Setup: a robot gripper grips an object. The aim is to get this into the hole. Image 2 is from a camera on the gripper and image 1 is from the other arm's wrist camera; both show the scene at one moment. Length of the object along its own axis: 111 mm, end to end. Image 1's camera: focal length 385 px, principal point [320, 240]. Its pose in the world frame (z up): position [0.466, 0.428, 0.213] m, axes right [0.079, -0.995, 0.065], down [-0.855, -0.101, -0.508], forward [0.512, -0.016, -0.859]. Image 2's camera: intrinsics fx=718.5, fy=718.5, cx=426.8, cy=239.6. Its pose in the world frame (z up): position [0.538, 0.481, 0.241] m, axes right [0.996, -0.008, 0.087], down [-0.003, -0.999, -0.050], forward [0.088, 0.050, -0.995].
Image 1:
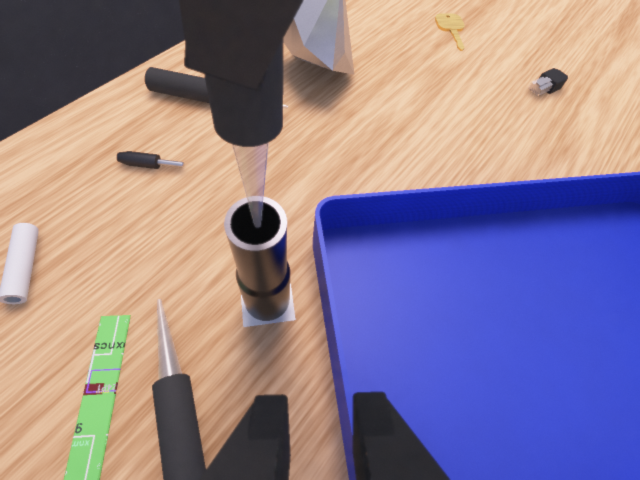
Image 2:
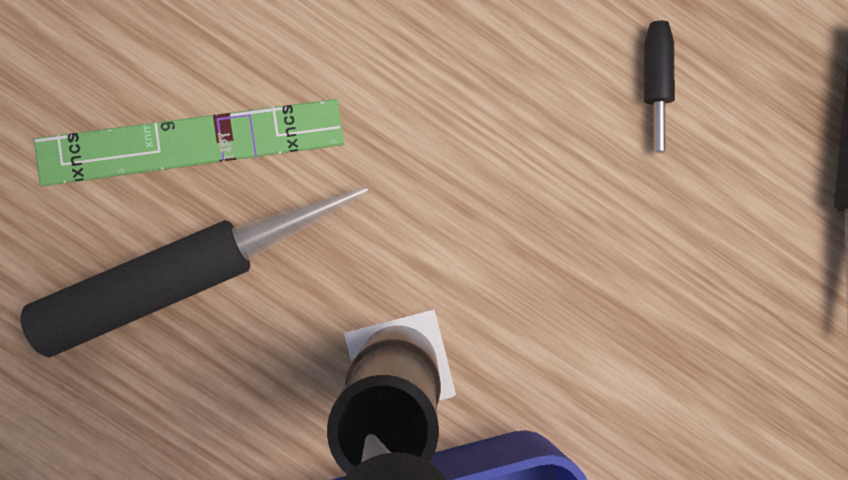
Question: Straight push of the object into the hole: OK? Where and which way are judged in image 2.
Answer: Not yet. Swing the object's back end 8 degrees left, pivoting on its leading end. Then push it straight in.
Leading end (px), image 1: [257, 225]
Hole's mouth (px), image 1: [255, 222]
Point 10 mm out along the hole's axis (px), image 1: [253, 208]
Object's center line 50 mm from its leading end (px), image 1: [247, 107]
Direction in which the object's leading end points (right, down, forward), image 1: [-0.08, 0.56, 0.83]
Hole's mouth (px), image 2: [382, 431]
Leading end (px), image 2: [371, 439]
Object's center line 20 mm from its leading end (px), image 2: [379, 467]
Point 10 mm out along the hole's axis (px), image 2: [380, 443]
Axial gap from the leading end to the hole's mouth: 2.3 mm
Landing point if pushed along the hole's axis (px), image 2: [371, 437]
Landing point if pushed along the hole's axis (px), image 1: [258, 228]

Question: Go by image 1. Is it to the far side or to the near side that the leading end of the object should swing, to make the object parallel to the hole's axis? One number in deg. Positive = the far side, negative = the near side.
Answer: 8

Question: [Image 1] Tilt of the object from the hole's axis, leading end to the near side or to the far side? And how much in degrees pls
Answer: Near side, 8 degrees
